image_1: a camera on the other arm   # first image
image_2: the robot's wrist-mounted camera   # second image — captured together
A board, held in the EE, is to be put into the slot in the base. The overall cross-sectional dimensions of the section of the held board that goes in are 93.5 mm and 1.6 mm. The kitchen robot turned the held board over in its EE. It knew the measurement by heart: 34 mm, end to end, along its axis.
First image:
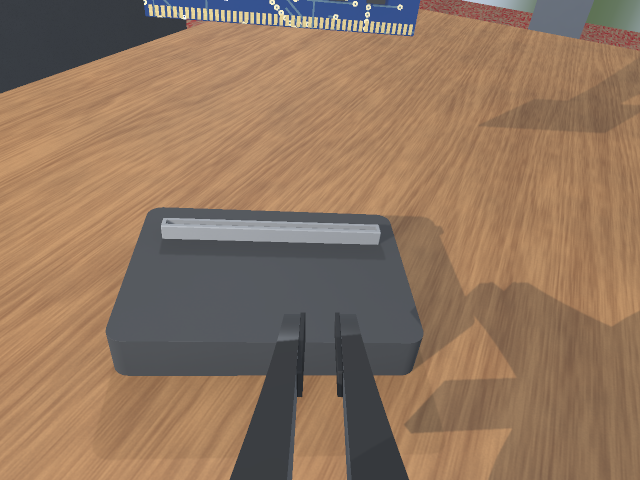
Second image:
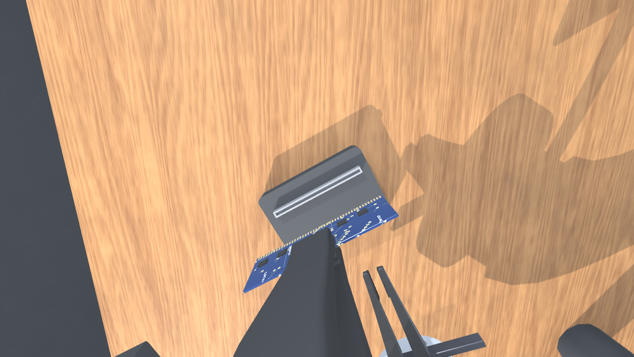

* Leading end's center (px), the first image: [283, 26]
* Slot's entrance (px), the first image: [273, 225]
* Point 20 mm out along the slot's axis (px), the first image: [275, 187]
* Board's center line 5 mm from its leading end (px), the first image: [283, 11]
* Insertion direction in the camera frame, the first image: [-0.09, 0.79, 0.60]
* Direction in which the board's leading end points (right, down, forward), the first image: [-0.09, 0.79, 0.60]
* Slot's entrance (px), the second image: [317, 192]
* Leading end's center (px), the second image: [317, 228]
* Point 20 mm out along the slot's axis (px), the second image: [317, 199]
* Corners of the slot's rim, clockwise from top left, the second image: [276, 213], [358, 169], [359, 172], [277, 215]
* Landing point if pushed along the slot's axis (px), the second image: [317, 192]
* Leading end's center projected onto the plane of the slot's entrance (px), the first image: [275, 225]
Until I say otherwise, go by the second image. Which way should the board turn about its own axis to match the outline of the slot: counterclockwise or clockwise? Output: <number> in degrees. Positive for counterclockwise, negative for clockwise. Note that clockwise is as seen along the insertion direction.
0
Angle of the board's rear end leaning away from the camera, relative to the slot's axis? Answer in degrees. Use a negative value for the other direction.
0
